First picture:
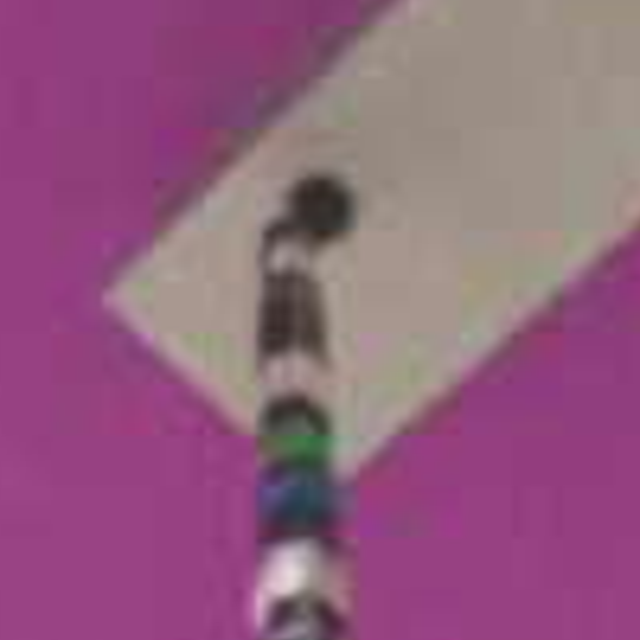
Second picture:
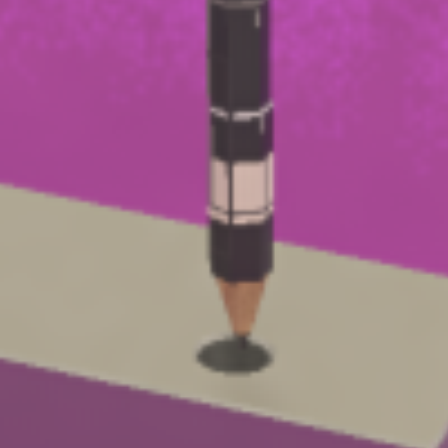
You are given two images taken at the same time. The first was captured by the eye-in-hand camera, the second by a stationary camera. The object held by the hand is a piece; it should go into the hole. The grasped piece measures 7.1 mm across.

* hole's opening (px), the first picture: x=319, y=211
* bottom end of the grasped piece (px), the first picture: x=286, y=213
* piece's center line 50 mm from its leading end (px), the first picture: x=293, y=415
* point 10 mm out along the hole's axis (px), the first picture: x=310, y=244
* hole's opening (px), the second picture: x=234, y=352
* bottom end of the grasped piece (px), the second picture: x=242, y=348
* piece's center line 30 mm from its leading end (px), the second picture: x=239, y=91
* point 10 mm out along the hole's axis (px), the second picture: x=237, y=274
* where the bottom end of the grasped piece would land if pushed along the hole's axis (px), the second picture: x=241, y=368
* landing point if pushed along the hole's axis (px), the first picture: x=289, y=205
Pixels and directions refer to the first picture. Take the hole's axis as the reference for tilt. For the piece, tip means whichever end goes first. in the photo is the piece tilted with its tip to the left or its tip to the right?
left
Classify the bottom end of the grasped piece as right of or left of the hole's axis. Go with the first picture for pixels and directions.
left
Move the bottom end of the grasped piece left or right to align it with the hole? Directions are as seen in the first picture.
right
